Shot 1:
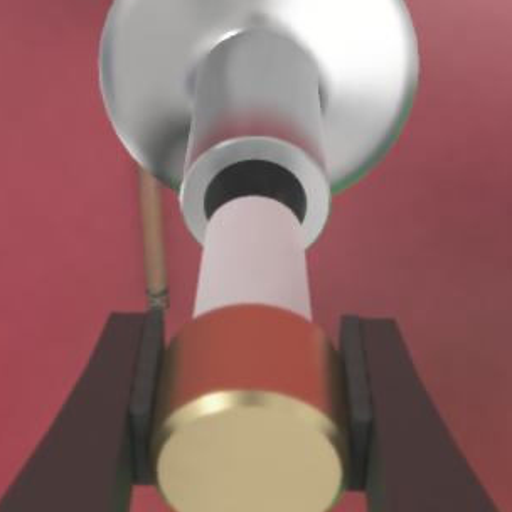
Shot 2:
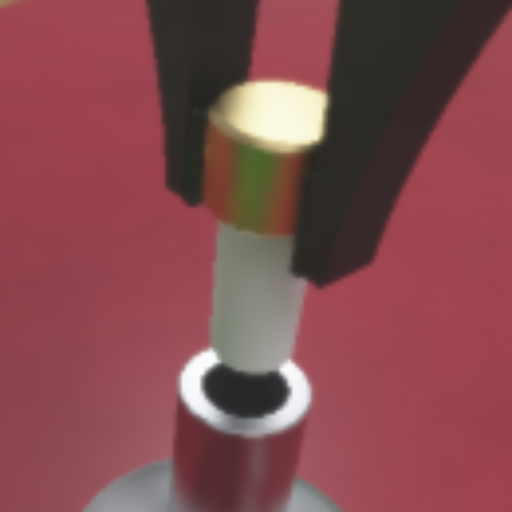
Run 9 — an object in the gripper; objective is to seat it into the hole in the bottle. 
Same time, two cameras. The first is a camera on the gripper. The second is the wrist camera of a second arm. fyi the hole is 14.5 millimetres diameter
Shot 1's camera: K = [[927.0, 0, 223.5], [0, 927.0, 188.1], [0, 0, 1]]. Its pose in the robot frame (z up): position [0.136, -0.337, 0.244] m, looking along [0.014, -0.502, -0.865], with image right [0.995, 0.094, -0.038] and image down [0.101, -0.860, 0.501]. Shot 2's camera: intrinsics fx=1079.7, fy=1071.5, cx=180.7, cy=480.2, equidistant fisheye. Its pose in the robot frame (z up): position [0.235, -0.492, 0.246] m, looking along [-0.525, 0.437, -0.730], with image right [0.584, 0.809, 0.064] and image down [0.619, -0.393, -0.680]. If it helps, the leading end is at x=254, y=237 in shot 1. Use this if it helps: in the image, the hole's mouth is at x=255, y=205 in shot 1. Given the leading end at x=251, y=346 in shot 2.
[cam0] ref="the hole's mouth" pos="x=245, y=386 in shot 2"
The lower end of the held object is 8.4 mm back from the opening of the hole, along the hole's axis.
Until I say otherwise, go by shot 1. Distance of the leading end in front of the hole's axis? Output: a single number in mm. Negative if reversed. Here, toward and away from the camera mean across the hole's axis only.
0.1

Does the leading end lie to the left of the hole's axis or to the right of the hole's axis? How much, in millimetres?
0.1 mm left
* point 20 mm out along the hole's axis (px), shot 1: x=253, y=290
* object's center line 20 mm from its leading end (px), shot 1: x=251, y=335
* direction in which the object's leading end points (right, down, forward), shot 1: [0.04, -0.50, 0.86]
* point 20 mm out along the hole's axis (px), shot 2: x=259, y=286
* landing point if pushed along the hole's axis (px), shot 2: x=245, y=386
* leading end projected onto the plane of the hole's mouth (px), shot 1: x=254, y=204
